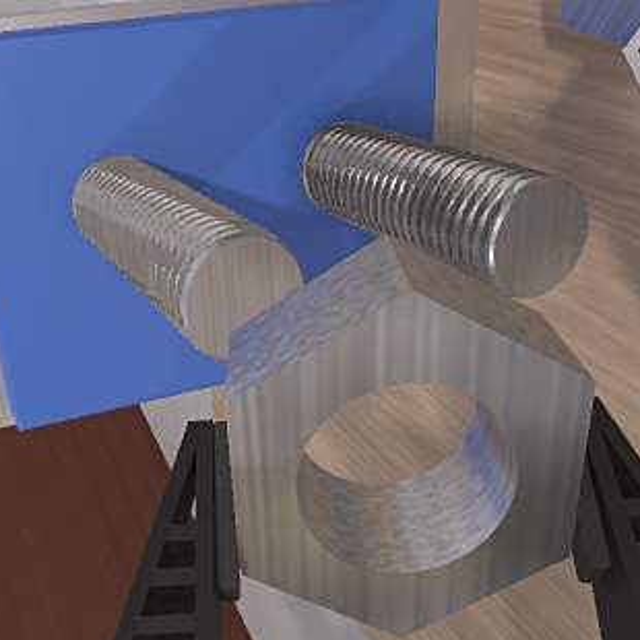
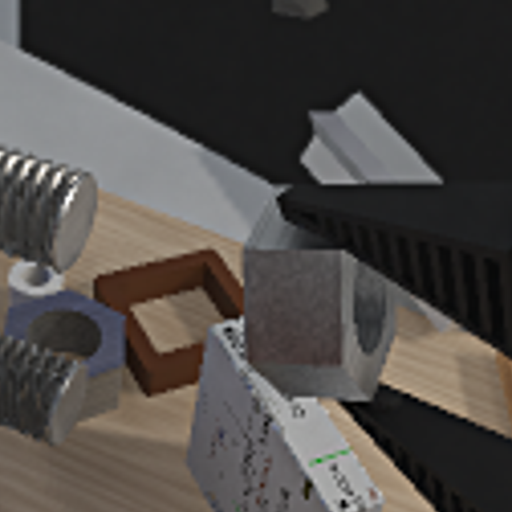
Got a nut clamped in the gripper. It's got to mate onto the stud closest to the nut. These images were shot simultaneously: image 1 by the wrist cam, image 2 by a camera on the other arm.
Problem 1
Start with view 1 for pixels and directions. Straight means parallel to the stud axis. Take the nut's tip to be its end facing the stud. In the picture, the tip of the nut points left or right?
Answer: right

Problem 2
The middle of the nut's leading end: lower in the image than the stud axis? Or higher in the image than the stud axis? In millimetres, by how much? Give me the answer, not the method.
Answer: 0 mm

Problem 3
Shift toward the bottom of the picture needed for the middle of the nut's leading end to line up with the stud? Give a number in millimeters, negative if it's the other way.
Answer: 0

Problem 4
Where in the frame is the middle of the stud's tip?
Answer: [246, 300]

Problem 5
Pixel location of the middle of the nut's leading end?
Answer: [383, 403]

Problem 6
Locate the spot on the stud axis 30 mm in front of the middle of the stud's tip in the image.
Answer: [323, 359]

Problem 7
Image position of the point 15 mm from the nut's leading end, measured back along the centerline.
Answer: [399, 460]

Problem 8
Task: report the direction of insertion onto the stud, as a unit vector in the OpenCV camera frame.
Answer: [-0.38, -0.46, 0.80]

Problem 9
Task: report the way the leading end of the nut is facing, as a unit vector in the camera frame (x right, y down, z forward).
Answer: [0.00, -0.53, 0.85]

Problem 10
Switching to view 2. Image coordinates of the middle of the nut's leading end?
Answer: [278, 292]

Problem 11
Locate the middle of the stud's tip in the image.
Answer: [77, 224]

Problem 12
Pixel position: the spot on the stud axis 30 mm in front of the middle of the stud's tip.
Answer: [204, 266]

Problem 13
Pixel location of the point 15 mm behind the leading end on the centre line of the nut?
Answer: [346, 294]

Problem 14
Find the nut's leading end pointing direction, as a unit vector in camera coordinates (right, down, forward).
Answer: [-0.87, -0.05, 0.50]

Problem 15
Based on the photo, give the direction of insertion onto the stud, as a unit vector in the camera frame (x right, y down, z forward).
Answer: [-0.91, -0.33, 0.24]

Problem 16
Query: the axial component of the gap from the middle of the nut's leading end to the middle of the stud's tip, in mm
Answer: 47 mm

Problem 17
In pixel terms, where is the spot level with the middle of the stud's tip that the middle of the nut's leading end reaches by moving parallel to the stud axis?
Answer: [77, 225]

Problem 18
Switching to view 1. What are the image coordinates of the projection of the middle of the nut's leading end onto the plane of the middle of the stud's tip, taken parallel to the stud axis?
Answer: [247, 300]

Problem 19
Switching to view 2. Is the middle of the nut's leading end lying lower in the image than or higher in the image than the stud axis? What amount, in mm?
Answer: 0 mm
